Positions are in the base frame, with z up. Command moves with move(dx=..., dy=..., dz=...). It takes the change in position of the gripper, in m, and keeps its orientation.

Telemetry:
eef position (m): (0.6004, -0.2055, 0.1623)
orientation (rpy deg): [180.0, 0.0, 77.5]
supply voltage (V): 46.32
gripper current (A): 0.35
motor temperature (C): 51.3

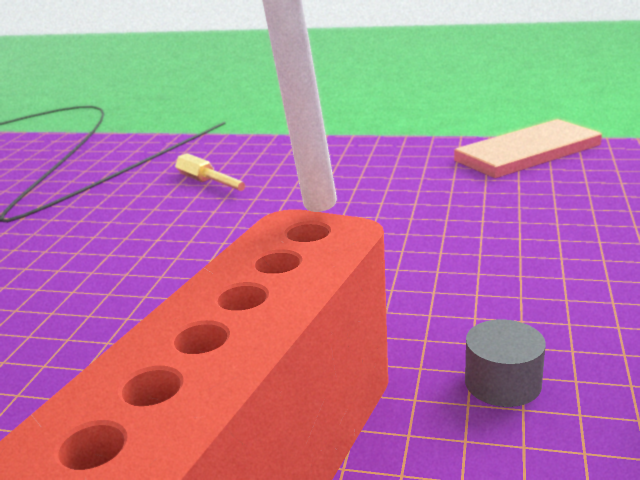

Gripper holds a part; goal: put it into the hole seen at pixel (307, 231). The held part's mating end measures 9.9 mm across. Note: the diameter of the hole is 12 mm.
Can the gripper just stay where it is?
move(dx=0.0000, dy=0.0000, dz=0.0000)

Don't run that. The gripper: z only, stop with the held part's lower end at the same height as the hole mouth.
move(dx=0.0000, dy=0.0000, dz=-0.0040)
